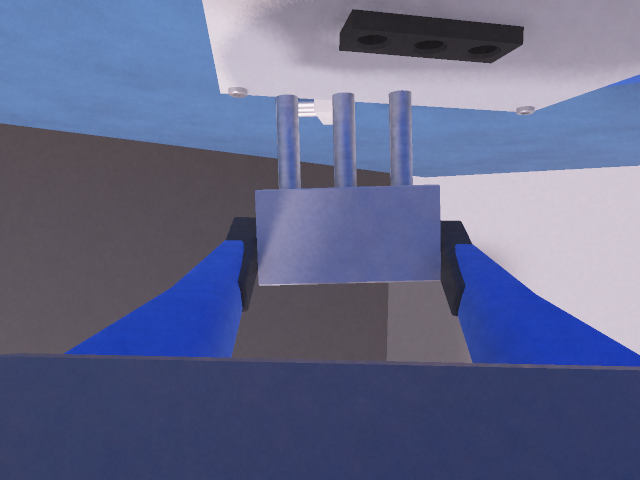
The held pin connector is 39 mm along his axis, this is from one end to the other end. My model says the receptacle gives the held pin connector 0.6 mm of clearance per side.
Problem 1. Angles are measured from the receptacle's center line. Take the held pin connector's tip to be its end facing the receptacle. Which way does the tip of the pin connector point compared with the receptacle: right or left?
Left
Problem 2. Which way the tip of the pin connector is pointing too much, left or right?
It points too much to the left.
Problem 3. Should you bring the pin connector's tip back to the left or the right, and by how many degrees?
The right, 3°
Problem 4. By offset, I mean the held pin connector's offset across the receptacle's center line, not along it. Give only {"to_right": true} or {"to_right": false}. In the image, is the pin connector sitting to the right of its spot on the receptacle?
{"to_right": false}
